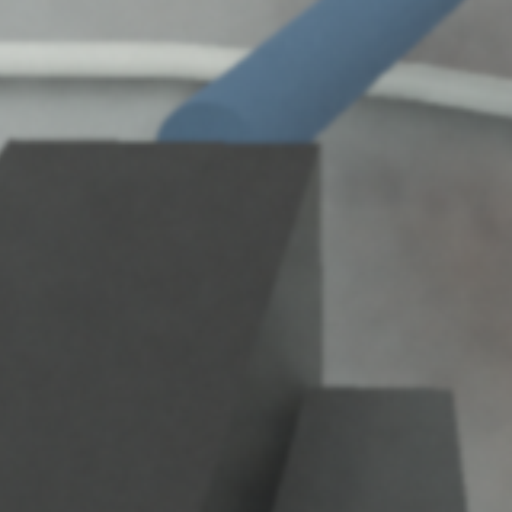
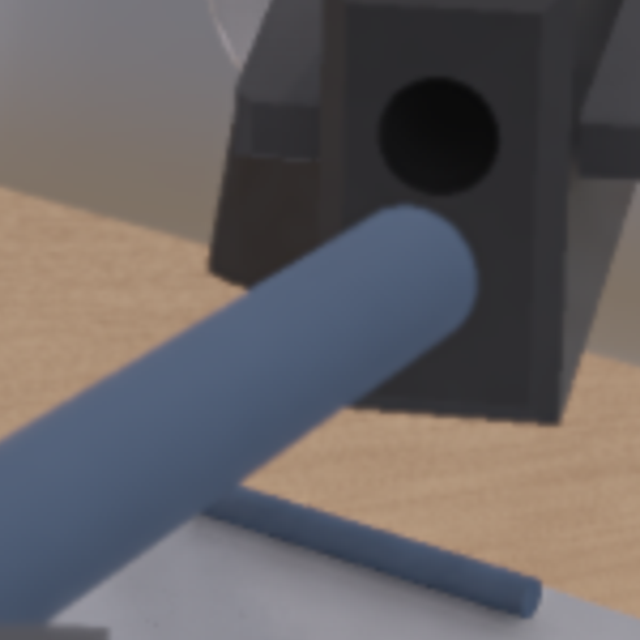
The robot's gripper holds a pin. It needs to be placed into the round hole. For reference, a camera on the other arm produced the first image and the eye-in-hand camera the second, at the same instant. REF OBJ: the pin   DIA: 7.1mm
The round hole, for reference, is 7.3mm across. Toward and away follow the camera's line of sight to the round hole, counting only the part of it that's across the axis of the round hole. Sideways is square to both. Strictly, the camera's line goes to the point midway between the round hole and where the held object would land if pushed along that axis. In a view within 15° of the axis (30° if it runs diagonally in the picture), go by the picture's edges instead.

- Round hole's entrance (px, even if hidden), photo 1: (177, 310)
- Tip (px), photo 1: (208, 157)
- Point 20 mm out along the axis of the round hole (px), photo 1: (234, 175)
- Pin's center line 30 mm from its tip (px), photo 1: (370, 21)
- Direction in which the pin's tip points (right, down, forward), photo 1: [-0.22, 0.25, -0.94]
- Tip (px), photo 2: (411, 274)
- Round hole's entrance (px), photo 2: (438, 136)
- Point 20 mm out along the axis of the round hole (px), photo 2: (383, 233)
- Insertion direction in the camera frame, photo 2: [0.20, -0.23, 0.95]
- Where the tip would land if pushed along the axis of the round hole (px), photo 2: (476, 149)
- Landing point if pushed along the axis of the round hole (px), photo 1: (132, 320)

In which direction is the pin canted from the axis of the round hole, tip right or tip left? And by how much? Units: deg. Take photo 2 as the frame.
Right, 13°

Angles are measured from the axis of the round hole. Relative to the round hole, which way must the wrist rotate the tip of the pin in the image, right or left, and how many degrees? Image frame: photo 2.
Left, 13 degrees

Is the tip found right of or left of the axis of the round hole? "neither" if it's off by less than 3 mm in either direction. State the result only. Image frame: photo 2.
neither

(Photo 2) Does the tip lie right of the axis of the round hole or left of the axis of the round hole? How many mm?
Right, 2 mm

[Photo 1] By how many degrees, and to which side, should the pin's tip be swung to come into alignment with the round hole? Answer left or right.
13 degrees, right
